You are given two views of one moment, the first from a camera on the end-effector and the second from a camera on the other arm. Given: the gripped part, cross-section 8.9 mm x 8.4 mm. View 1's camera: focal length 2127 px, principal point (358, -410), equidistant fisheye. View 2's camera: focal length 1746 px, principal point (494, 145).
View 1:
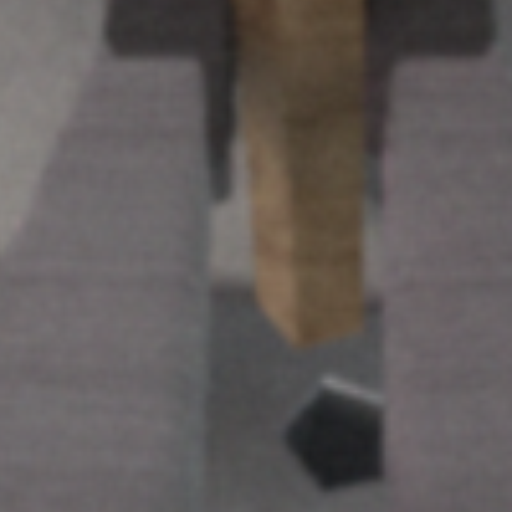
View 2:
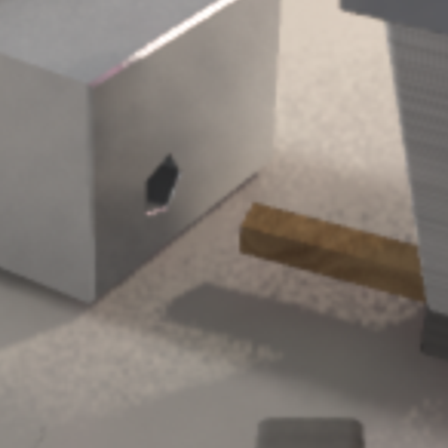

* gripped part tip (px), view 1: (315, 301)
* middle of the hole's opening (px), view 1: (344, 436)
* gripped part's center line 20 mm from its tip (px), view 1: (311, 174)
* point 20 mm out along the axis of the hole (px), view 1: (383, 333)
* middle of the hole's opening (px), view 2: (162, 185)
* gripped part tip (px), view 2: (248, 228)
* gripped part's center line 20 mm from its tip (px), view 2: (360, 257)
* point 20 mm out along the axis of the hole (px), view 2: (264, 224)
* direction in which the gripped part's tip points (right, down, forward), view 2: [-0.95, -0.24, 0.19]
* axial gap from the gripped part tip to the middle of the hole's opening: 14.4 mm
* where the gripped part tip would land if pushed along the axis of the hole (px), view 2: (177, 201)
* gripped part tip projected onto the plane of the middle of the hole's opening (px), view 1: (292, 377)
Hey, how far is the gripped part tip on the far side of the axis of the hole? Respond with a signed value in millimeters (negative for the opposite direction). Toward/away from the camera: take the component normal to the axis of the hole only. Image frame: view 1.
3.9
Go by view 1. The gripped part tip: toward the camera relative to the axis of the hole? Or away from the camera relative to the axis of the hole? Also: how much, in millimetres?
away, 3.9 mm
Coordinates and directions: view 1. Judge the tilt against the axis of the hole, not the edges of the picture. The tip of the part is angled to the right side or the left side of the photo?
It is angled to the right side.
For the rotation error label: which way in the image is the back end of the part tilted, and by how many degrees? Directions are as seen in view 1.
Left, 8.7°
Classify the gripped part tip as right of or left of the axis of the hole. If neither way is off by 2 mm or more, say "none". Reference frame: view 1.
left
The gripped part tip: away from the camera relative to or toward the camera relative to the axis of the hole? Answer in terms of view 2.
away
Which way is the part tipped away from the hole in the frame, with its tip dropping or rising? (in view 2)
dropping
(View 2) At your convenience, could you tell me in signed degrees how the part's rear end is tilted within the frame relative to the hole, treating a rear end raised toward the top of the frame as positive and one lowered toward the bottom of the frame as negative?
+5.5°
